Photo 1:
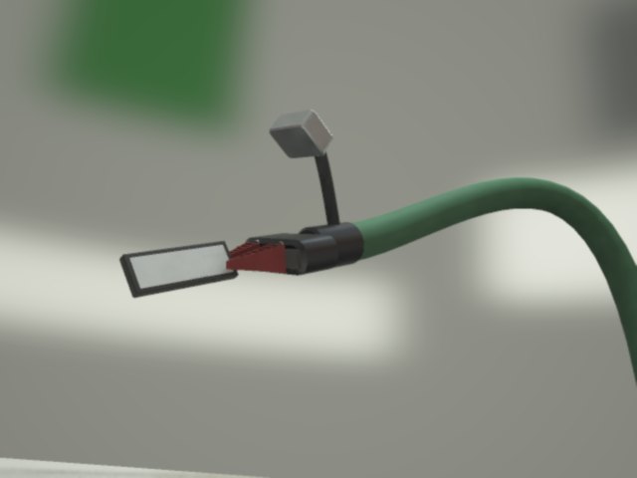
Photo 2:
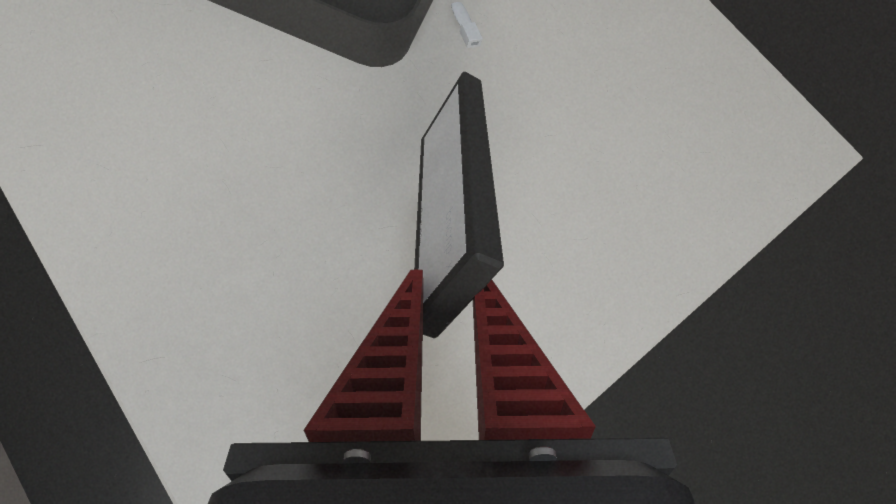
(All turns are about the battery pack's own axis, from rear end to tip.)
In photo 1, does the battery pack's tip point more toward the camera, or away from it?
Toward
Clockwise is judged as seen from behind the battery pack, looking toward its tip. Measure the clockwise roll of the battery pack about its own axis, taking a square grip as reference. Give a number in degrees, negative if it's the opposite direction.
30
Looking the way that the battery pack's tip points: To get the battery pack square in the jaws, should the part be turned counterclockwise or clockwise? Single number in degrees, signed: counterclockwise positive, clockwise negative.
30
